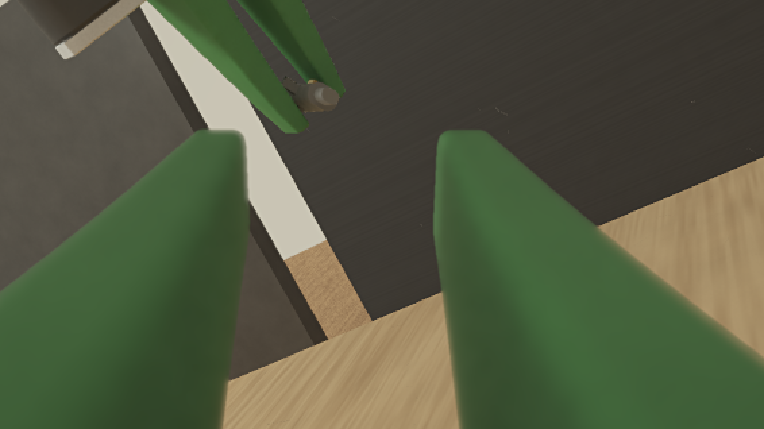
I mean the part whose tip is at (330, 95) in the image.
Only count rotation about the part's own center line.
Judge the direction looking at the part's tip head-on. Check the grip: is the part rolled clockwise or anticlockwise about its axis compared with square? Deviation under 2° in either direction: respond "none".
anticlockwise
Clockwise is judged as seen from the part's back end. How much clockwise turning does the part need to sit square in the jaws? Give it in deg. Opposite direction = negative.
-21
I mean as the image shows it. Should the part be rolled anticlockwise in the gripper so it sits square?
no
